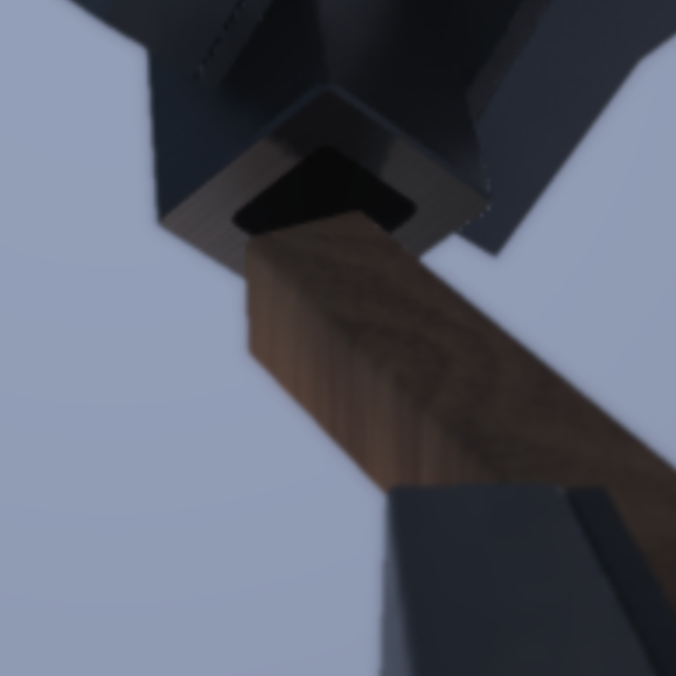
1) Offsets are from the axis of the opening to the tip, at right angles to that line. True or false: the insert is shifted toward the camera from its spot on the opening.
False

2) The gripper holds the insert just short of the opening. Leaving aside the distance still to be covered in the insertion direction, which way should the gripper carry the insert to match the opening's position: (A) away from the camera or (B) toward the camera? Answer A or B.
B

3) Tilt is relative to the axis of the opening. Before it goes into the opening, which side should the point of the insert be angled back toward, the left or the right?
It should be angled back toward the right.

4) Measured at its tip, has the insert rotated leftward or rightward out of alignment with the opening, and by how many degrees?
Leftward, 24.6°

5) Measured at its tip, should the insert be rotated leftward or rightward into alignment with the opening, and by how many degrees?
Rightward, 24.6°

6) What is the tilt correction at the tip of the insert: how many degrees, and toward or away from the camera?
14.5° toward the camera

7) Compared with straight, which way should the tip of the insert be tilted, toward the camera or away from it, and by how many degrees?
Toward the camera, 14.5°

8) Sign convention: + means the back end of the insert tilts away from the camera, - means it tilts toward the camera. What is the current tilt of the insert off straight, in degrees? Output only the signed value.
-14.5

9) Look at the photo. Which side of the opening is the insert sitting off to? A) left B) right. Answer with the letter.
A

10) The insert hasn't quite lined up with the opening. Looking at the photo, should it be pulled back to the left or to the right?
It should be pulled back to the right.

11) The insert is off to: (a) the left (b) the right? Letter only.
a
